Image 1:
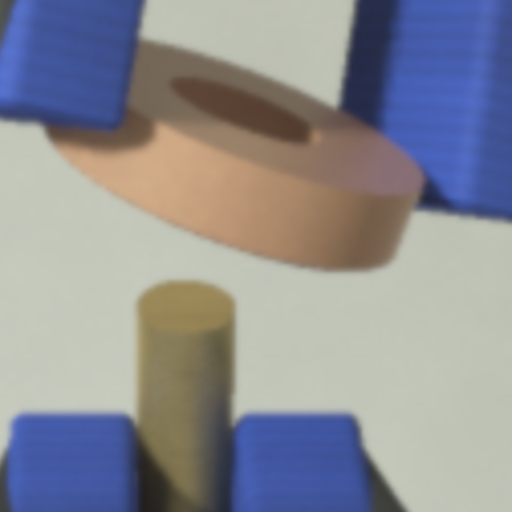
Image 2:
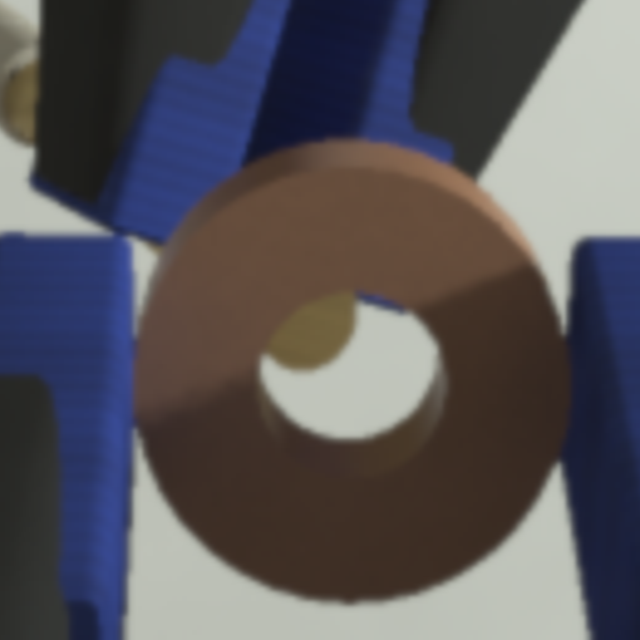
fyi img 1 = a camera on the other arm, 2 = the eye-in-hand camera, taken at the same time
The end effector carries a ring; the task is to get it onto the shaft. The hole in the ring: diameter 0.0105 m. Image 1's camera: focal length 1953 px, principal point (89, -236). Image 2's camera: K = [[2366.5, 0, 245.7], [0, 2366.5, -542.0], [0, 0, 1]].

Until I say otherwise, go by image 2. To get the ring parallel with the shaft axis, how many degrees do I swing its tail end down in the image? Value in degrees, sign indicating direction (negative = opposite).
-1

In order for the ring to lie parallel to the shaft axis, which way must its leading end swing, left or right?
left

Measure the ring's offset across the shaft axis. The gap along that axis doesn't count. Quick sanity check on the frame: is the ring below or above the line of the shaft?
Above

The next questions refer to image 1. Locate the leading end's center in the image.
(217, 185)

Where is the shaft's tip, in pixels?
(186, 305)

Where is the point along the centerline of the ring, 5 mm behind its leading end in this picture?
(242, 115)

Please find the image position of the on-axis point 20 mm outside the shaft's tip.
(190, 29)

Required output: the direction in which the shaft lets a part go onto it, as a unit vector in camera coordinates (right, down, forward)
[0.00, 0.97, 0.26]

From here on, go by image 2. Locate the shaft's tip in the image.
(308, 317)

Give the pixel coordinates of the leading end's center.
(347, 349)

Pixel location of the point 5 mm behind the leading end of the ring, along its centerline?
(351, 383)

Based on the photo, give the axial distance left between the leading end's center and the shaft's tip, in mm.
9.3

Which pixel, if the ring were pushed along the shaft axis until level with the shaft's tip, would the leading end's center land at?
(286, 298)

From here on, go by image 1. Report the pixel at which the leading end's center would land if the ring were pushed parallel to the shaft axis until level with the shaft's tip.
(214, 311)

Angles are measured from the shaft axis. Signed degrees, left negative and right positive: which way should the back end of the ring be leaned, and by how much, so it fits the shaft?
-19°

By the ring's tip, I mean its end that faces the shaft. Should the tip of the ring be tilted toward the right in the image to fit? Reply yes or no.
yes
